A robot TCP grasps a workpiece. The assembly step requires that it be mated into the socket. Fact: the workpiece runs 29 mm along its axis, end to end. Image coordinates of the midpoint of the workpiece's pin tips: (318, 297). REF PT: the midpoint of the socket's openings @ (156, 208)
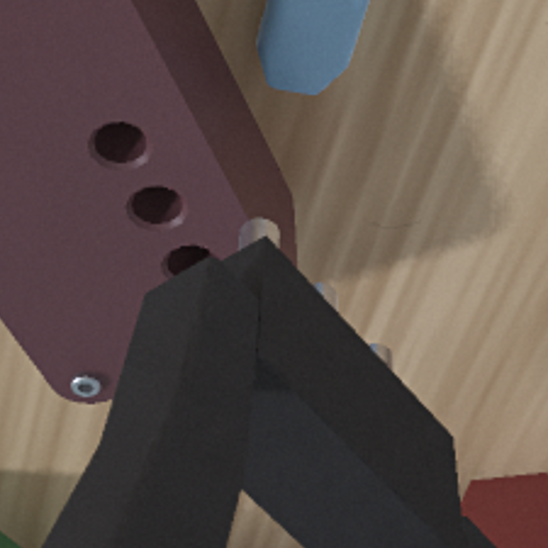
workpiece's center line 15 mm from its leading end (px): (317, 387)
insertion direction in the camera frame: [-0.07, -0.58, 0.81]
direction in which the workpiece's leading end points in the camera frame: [0.00, -0.51, 0.86]
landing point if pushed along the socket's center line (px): (308, 174)
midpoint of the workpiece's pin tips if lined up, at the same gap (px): (149, 335)

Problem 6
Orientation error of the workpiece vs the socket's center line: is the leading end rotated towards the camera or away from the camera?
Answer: away

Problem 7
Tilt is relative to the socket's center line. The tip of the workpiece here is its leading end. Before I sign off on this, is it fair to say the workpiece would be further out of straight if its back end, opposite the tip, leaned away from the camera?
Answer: No

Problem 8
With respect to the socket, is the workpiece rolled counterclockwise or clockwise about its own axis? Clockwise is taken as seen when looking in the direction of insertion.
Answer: counterclockwise

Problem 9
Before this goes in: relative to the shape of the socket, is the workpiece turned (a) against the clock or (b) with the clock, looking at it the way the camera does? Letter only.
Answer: a

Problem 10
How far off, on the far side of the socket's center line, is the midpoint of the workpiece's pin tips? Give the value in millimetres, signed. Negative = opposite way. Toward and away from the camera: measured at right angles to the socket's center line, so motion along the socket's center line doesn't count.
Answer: -5.7

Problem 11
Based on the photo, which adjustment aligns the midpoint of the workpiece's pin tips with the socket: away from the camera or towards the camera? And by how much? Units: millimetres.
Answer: 5.7 mm away

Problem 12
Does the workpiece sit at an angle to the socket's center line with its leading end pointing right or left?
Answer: right
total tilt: 7 deg
